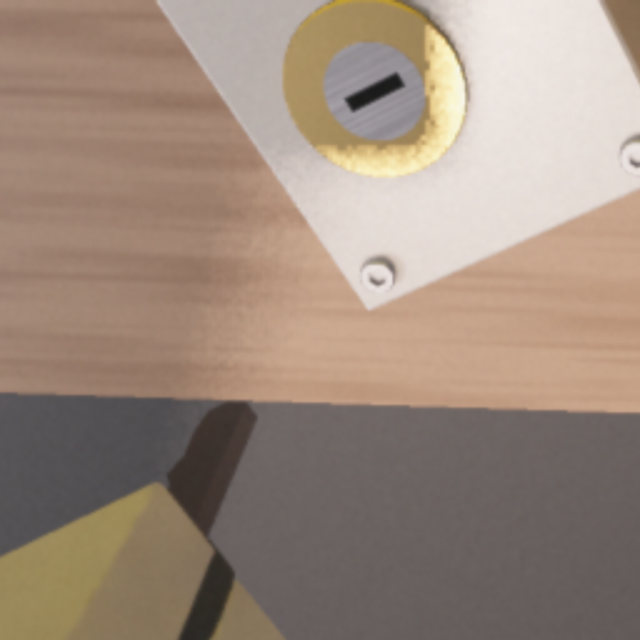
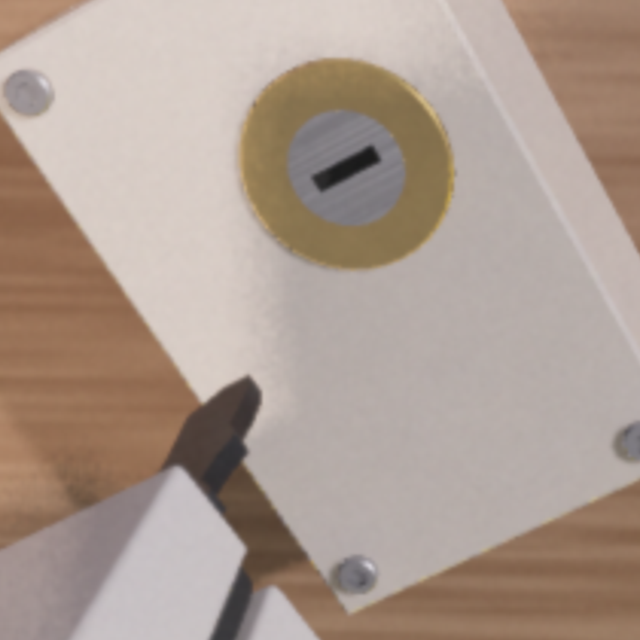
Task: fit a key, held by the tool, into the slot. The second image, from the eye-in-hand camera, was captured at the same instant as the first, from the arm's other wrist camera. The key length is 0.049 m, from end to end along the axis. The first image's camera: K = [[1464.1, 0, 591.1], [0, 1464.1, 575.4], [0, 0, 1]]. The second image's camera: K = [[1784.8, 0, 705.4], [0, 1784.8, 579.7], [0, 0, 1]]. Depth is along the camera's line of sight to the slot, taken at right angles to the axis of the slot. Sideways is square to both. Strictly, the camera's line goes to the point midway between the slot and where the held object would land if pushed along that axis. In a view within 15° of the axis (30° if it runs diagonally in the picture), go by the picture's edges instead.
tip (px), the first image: (224, 413)
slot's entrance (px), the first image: (374, 92)
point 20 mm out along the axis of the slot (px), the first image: (352, 152)
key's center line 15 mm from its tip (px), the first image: (190, 486)
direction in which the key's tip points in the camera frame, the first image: [0.02, -0.57, 0.82]
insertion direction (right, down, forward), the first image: [0.04, -0.66, 0.75]
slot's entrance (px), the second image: (346, 168)
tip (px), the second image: (243, 388)
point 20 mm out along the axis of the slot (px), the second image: (317, 215)
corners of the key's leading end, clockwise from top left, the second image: (224, 385), (249, 373), (262, 391), (238, 403)
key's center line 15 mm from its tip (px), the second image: (201, 478)
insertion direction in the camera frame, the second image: [-0.01, -0.48, 0.88]
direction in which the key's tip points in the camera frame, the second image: [0.02, -0.57, 0.82]
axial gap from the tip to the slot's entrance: 78.6 mm
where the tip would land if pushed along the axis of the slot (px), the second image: (381, 150)
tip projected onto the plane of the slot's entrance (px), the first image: (344, 107)
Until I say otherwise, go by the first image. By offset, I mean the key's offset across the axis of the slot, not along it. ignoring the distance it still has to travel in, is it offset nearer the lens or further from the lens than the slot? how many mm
further from the lens, 4.1 mm
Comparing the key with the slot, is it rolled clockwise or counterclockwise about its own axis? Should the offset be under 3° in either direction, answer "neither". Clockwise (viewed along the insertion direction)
neither
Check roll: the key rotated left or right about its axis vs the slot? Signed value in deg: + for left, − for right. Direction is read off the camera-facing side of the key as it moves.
1
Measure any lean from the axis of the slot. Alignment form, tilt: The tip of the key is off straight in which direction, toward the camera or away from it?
The tip is off straight by 6° away from the camera.
